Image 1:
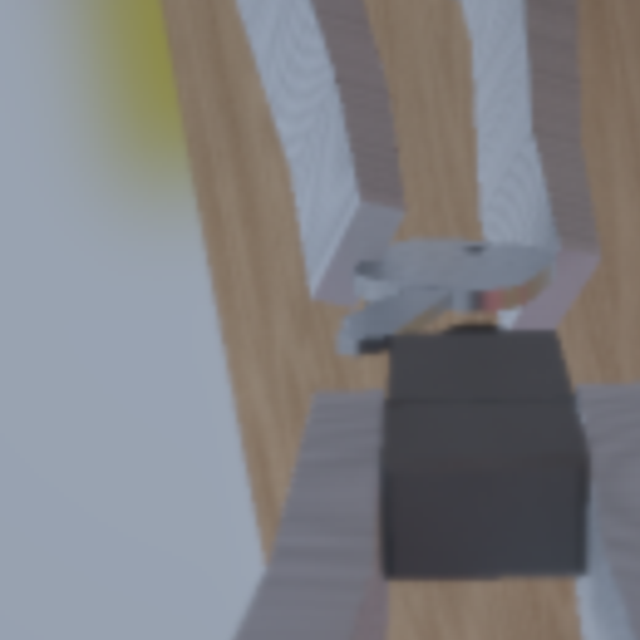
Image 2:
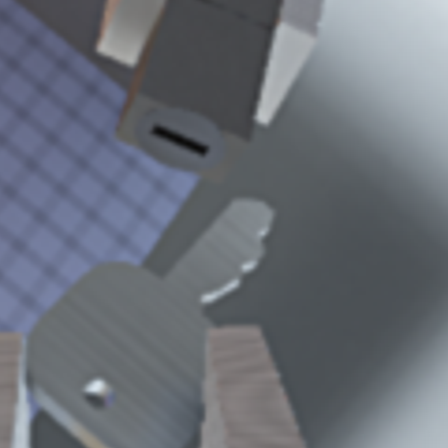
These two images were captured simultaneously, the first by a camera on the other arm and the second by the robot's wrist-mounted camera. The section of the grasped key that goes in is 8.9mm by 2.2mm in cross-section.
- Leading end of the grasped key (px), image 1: (347, 346)
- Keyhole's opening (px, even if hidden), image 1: (475, 382)
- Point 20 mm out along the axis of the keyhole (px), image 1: (471, 335)
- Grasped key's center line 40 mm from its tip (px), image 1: (464, 267)
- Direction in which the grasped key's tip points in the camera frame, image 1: [-0.45, 0.20, -0.87]
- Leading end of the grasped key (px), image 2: (264, 210)
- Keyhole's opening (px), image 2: (180, 140)
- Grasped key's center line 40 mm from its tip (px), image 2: (114, 379)
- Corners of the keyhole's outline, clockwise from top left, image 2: (155, 123), (210, 147), (204, 156), (150, 133)
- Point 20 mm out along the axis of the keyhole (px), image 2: (150, 240)
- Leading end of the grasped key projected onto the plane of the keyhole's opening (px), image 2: (273, 170)
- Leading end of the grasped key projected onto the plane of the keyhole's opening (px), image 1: (343, 366)
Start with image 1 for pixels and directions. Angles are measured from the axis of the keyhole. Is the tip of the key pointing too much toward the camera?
No
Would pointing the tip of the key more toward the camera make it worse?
No
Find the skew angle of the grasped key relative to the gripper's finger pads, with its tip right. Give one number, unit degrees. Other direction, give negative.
-37
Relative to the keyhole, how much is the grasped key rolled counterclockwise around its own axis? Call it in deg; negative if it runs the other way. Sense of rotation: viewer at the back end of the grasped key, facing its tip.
2
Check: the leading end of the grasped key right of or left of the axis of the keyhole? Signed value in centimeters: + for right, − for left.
-1.55
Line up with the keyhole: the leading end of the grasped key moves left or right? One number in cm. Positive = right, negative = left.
1.55
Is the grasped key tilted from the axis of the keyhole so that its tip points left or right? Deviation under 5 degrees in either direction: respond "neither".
Left
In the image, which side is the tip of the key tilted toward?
Left
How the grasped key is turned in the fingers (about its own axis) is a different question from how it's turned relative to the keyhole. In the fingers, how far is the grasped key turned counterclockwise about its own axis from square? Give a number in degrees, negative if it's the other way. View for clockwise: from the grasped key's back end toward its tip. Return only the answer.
-21
